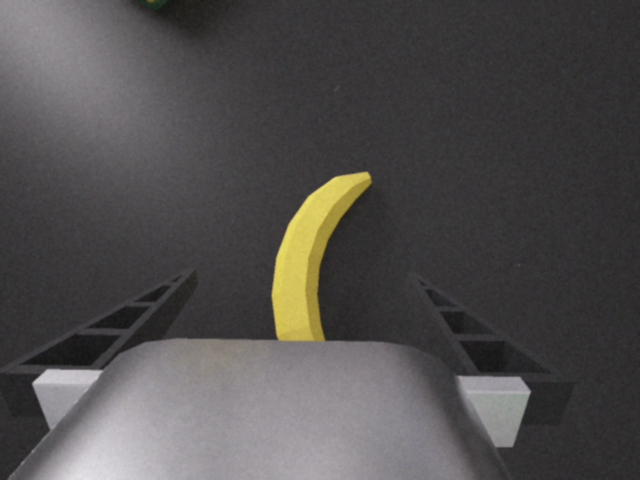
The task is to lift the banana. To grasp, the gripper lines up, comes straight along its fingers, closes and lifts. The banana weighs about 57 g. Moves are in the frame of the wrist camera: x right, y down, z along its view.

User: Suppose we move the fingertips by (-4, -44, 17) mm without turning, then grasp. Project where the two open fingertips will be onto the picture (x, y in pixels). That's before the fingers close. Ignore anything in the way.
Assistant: (201, 196) and (389, 198)

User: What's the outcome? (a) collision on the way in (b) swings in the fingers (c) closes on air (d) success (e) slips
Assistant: c
